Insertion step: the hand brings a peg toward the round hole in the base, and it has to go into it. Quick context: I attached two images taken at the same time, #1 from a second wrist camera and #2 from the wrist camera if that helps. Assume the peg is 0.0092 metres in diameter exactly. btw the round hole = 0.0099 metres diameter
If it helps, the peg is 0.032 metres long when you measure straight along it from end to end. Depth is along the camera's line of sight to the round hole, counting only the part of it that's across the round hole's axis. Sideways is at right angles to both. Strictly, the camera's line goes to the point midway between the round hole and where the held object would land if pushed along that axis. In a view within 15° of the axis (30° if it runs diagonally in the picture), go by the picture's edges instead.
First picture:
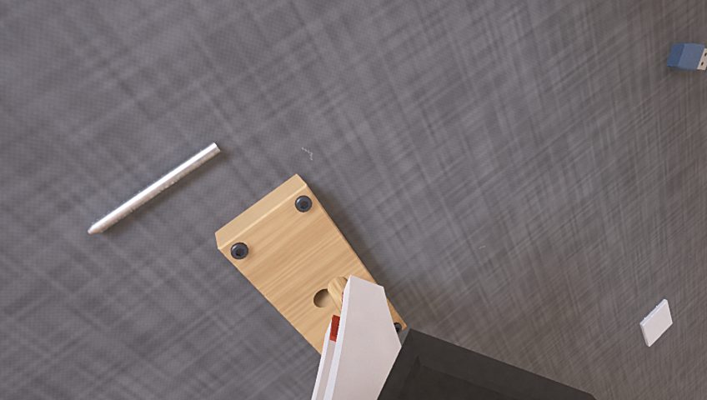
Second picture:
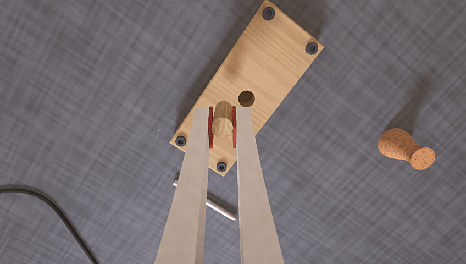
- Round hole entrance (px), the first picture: (323, 298)
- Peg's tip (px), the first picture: (338, 286)
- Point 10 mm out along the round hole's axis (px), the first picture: (331, 311)
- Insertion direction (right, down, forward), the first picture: [-0.39, -0.34, 0.86]
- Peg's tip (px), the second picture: (223, 109)
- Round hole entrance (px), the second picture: (246, 98)
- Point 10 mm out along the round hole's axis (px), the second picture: (247, 102)
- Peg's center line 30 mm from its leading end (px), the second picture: (222, 126)
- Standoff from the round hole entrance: 12.6 mm
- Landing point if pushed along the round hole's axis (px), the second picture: (224, 104)
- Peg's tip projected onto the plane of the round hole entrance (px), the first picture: (328, 271)
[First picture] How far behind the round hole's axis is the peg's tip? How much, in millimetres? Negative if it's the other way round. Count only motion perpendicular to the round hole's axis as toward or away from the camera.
-11.2
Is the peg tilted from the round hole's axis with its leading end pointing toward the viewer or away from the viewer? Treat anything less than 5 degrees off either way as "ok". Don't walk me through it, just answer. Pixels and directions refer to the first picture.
ok
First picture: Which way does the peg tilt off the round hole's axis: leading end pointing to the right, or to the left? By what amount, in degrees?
Right, 1 degree
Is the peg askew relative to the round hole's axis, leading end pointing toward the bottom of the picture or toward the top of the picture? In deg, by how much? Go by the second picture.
Up, 2 degrees
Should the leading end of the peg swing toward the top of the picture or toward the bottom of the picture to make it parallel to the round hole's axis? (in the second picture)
Down
